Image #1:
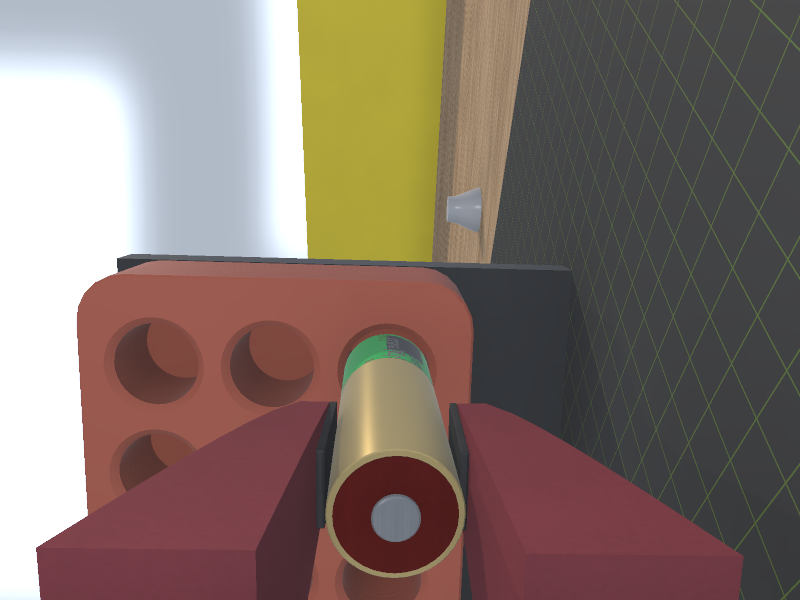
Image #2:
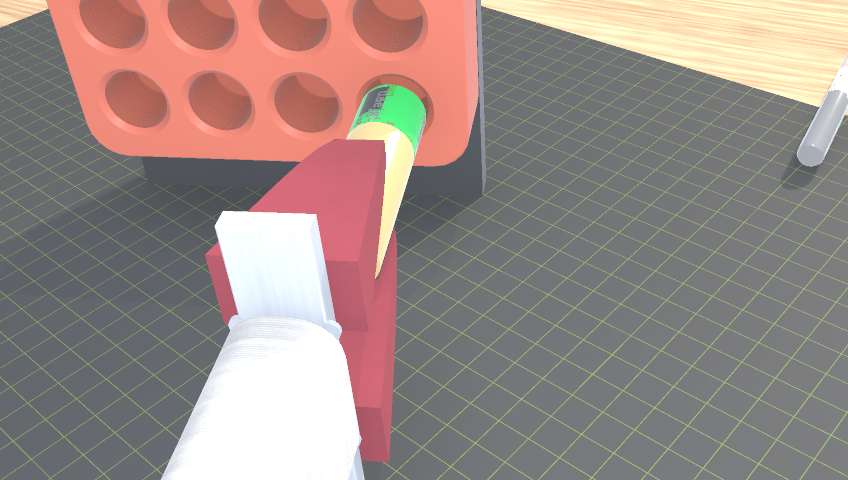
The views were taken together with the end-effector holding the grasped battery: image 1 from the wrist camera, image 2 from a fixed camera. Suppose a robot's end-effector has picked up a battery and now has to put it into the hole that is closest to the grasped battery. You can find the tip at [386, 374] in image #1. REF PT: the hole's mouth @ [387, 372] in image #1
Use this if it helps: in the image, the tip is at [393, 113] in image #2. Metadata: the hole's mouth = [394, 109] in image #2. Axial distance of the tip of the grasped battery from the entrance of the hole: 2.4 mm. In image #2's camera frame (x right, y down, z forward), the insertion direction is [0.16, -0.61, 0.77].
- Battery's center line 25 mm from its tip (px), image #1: [388, 409]
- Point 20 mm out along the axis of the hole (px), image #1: [385, 397]
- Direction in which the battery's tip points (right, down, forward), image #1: [-0.04, -0.19, 0.98]
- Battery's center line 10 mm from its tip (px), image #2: [387, 130]
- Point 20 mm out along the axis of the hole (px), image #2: [382, 143]
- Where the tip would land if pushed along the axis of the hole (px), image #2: [394, 109]
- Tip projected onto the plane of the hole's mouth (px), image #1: [386, 371]
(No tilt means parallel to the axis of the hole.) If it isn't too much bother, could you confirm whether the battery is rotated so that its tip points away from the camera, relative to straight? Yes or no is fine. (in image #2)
No
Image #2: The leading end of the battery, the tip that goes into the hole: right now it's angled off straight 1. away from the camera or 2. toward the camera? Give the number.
2
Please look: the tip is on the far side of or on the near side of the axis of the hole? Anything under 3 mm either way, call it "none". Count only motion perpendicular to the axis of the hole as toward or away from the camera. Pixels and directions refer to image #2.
none
